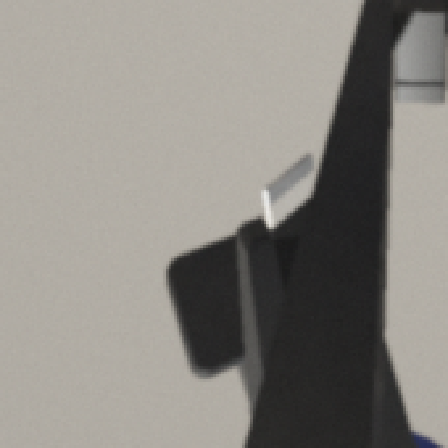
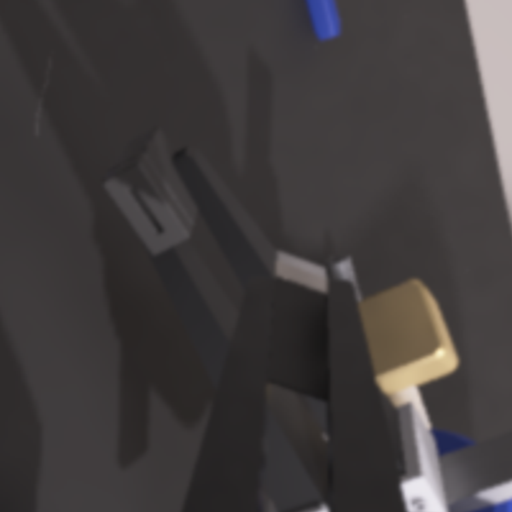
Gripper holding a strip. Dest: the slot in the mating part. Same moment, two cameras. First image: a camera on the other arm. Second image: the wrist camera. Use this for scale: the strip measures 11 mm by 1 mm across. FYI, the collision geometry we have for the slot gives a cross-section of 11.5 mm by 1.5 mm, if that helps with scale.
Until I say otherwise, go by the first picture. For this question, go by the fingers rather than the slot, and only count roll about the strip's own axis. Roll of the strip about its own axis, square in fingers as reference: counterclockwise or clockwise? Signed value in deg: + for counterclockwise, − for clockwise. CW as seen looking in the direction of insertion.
-22
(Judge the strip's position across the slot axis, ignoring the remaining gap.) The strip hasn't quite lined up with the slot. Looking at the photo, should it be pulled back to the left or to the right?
It should be pulled back to the right.
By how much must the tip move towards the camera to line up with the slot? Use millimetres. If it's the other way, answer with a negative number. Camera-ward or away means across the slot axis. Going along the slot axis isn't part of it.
-22
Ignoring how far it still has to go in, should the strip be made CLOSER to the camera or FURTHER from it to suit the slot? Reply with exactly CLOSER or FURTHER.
FURTHER
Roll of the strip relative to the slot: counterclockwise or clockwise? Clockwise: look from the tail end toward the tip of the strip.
Counterclockwise
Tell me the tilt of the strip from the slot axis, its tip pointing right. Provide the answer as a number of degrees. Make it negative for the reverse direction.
0
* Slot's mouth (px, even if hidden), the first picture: (421, 69)
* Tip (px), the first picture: (288, 171)
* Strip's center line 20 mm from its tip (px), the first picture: (297, 241)
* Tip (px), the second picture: (300, 261)
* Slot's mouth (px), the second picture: (145, 210)
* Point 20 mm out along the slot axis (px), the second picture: (125, 255)
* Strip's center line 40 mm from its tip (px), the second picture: (298, 375)
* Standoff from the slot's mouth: 1 mm
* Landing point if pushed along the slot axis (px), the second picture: (301, 258)
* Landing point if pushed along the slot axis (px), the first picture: (287, 166)
